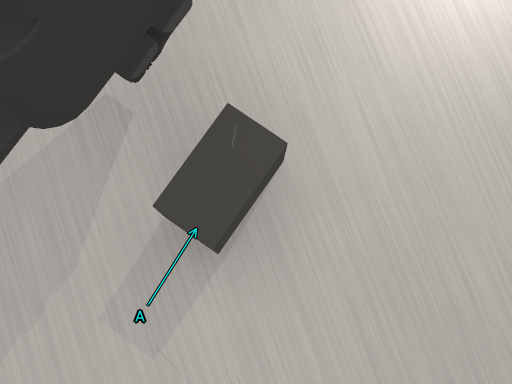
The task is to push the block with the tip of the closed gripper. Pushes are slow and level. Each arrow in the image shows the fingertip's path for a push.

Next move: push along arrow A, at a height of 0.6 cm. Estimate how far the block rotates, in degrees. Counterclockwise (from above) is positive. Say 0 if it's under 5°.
0
